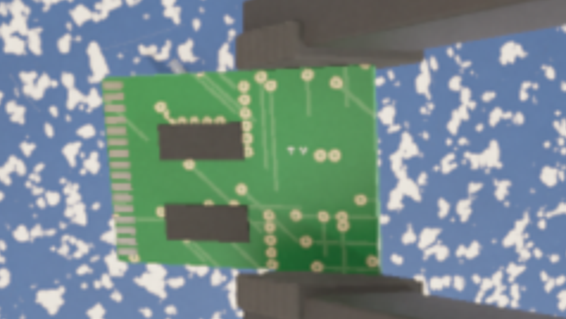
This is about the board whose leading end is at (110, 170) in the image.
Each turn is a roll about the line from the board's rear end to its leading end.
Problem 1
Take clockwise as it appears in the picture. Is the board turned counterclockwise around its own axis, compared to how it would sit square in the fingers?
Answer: Yes
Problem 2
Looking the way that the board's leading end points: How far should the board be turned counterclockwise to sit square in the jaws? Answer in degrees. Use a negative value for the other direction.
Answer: -13
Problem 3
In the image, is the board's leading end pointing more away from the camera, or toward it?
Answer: Away
